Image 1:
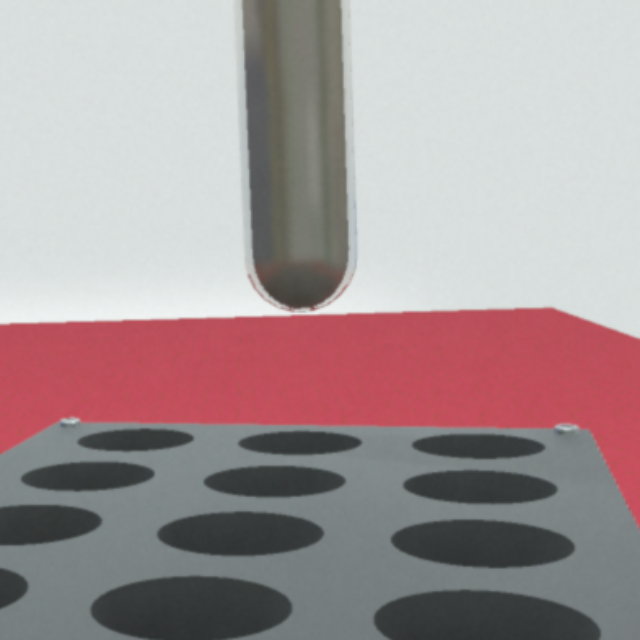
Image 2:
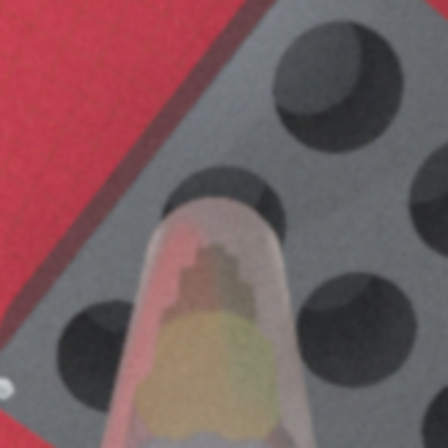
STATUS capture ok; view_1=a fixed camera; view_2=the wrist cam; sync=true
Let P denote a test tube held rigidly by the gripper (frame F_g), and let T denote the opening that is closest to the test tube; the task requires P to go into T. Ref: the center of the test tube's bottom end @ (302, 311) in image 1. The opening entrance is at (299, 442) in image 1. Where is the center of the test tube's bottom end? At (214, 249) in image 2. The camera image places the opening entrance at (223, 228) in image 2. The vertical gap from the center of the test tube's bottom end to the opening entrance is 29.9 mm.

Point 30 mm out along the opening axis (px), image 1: (297, 313)
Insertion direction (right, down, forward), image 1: [0.04, 0.99, 0.17]
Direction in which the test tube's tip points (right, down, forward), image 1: [0.06, 0.99, 0.13]
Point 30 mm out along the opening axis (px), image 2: (229, 263)
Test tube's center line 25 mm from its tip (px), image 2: (213, 284)
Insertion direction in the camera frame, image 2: [0.00, -0.32, 0.95]
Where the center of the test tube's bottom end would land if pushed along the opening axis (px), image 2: (209, 215)
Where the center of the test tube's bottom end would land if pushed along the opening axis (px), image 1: (303, 438)

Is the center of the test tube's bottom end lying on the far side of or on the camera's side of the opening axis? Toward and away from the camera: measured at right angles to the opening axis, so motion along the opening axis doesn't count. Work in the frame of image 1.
Far side

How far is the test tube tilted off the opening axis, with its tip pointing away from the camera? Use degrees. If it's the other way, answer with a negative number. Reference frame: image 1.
-2

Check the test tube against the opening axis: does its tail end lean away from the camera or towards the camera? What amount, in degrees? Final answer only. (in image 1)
2° away

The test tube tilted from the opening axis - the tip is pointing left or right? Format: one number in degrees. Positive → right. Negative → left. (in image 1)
+1
